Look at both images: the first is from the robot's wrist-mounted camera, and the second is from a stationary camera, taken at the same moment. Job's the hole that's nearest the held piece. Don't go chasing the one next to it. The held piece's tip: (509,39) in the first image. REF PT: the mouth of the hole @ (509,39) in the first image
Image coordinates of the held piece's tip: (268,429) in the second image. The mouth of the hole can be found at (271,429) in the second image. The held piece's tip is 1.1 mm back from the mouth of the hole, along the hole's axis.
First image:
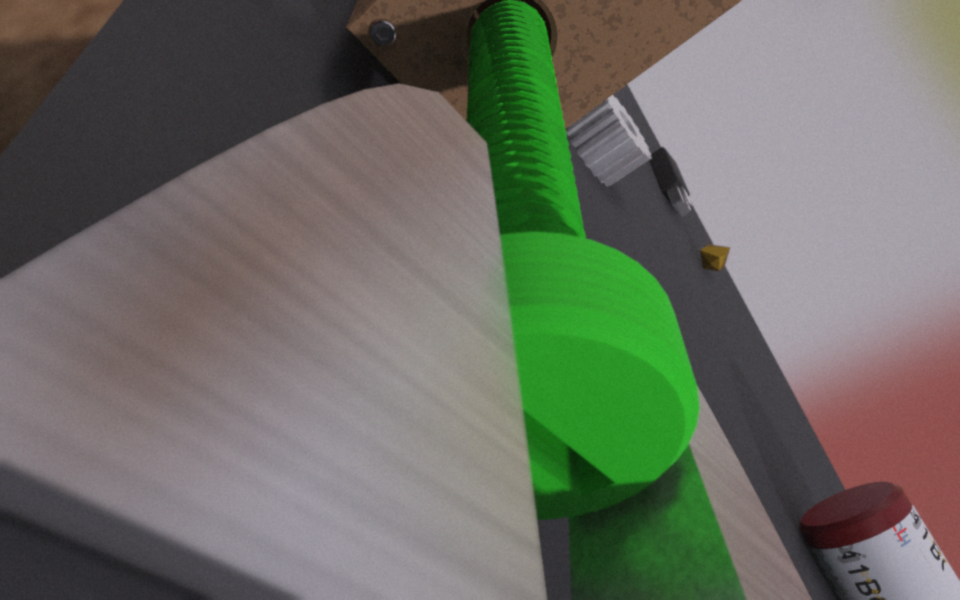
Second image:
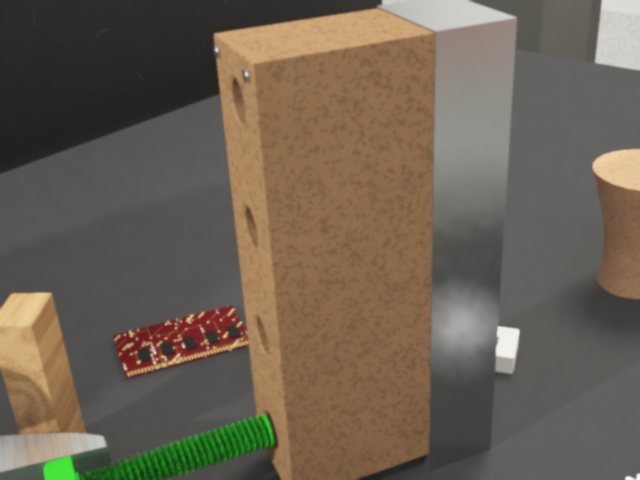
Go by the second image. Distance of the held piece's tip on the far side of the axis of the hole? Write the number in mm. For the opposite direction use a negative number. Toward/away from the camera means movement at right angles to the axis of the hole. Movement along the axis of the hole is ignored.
+0.1

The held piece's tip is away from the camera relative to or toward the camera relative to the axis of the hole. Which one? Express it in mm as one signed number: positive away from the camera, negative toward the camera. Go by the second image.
+0.1

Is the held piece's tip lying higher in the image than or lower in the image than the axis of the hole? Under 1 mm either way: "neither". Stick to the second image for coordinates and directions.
neither
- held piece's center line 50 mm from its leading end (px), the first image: (516,165)
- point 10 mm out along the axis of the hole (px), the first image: (510,58)
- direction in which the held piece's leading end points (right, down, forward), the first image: [0.01, -0.65, 0.76]
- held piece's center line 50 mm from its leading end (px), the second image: (163,463)
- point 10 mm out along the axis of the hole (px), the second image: (250,436)
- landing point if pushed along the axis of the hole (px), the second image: (270,429)
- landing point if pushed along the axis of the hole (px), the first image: (508,37)
